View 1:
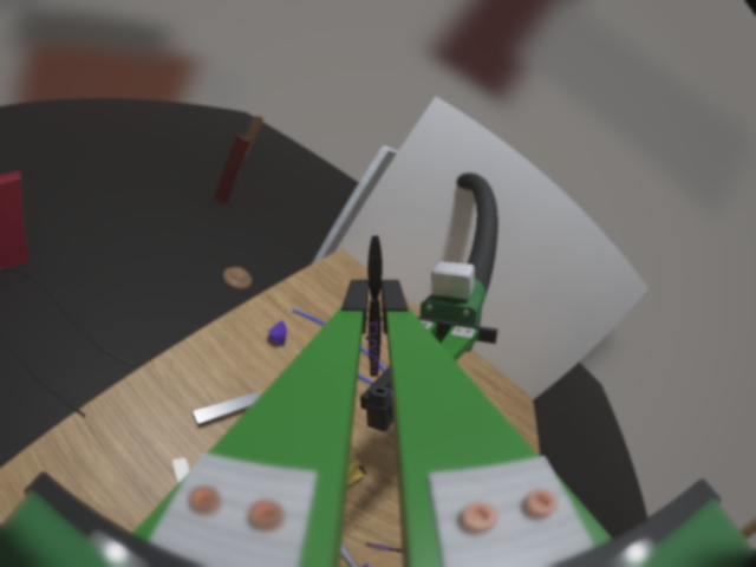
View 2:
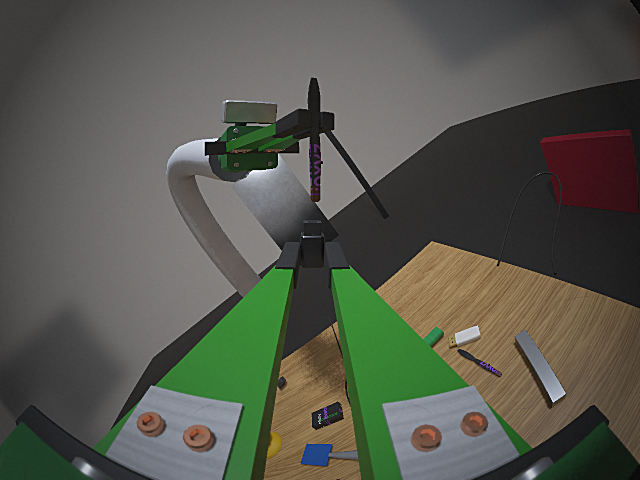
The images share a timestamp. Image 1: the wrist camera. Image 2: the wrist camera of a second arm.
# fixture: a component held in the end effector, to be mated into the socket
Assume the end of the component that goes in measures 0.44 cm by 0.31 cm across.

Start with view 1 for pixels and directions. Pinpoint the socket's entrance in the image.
(379,390)

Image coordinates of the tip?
(374,375)

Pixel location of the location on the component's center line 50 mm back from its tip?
(375,278)

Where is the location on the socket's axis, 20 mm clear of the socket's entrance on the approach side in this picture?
(379,358)

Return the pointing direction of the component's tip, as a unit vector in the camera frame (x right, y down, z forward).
[0.00, 0.97, 0.25]

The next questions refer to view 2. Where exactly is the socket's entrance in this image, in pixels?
(312,221)

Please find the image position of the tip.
(315,201)

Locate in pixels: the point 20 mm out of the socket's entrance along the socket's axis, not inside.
(312,183)

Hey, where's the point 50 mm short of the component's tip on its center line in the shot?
(314,109)

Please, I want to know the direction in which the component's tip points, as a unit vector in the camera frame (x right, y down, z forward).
[0.01, 0.97, 0.25]

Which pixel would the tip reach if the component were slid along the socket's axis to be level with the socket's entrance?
(315,221)

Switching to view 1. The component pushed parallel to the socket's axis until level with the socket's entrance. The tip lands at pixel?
(374,392)

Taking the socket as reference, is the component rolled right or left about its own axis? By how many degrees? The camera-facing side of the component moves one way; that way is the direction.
Can't tell exactly from this view: probably between 11° right and 67° right. A closer look or another angle would help.

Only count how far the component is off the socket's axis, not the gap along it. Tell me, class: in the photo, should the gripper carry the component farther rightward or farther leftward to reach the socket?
It should carry it farther rightward.

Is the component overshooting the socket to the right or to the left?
left

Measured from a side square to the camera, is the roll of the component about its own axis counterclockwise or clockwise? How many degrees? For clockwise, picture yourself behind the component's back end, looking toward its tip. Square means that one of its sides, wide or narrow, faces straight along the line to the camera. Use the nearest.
Unclear from this view: somewhere between 46° clockwise and 11° counterclockwise. A closer look or another angle would help.

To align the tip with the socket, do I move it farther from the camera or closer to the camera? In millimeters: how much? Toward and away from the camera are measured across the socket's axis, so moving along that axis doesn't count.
farther, 1.4 mm

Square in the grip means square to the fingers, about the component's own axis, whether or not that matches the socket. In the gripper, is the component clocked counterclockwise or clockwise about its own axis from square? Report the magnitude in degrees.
Hard to tell from this view: somewhere between 38° clockwise and 18° counterclockwise. A closer look or another angle would help.

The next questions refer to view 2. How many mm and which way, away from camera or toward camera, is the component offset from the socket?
2.6 mm away from the camera.

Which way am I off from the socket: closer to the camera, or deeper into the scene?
Deeper into the scene.
